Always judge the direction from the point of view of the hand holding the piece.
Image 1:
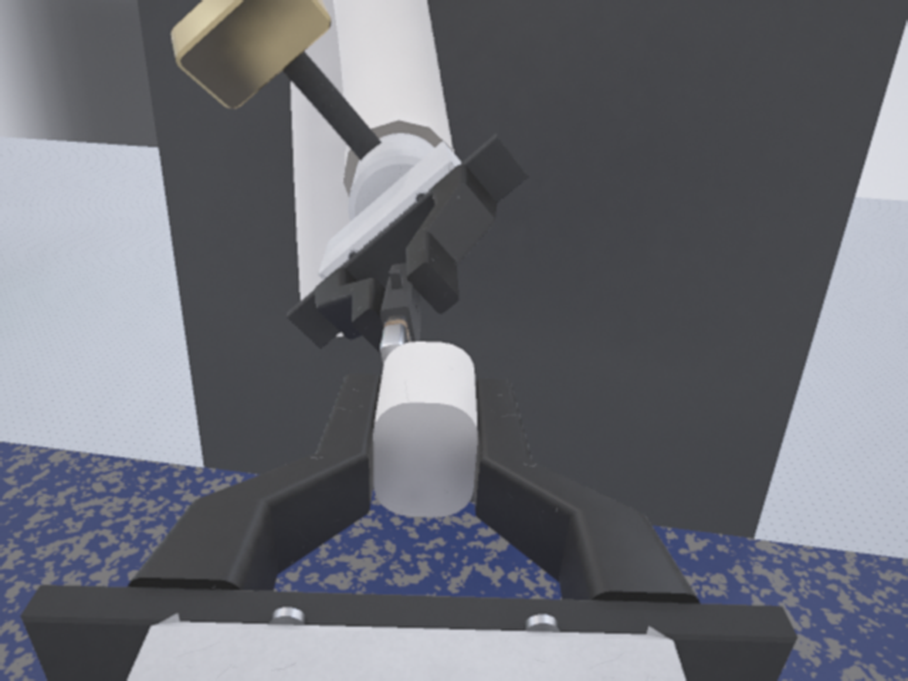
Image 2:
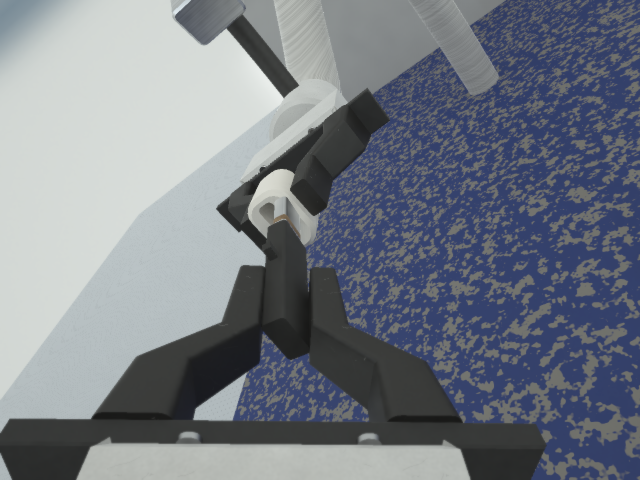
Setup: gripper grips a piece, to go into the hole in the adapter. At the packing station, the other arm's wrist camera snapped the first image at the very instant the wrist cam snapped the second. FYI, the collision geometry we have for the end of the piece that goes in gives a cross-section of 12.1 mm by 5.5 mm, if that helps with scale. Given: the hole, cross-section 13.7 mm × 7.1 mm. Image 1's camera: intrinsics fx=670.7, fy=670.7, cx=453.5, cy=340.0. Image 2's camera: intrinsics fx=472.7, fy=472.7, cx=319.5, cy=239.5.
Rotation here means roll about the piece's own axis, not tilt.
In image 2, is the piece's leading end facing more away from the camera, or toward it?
Away
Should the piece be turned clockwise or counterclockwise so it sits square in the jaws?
Clockwise
